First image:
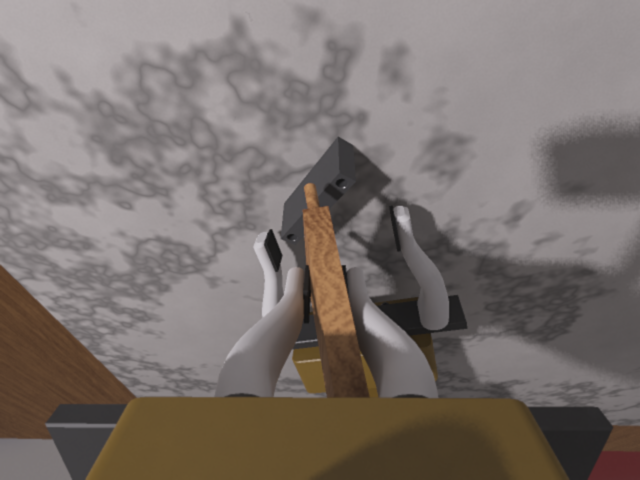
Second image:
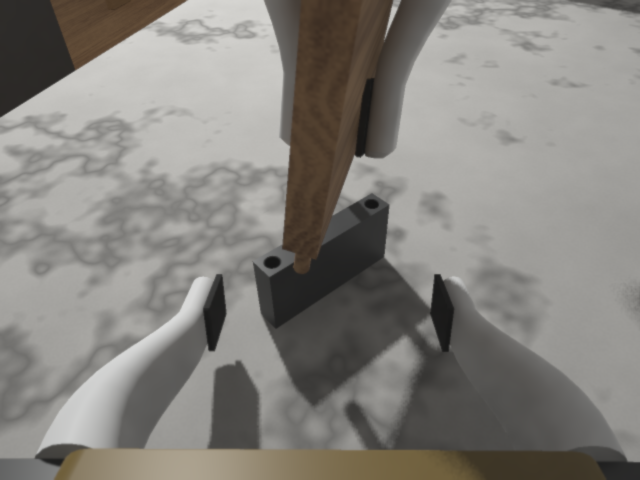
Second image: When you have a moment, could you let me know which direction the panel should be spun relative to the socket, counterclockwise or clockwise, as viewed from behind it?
Clockwise
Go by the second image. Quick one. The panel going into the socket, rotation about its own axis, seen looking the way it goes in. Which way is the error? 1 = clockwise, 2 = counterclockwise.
2
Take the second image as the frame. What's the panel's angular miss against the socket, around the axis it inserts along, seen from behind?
34 degrees counterclockwise
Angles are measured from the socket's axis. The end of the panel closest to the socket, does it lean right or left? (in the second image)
It leans left.
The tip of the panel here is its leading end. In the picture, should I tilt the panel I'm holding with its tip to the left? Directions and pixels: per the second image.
No
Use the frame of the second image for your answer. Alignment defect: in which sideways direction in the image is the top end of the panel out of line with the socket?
Right
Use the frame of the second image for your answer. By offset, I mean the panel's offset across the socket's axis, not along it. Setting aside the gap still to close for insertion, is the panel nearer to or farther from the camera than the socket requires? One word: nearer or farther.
farther
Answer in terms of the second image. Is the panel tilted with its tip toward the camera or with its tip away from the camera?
It's tilted 11° with its tip away from the camera.
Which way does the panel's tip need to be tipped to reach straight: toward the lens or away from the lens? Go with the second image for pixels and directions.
Toward the lens, by 11°.
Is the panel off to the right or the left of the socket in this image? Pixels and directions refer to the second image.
The left
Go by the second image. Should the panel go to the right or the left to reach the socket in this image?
The right
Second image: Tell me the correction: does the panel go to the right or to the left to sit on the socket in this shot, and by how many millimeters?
To the right, 1.1 millimeters
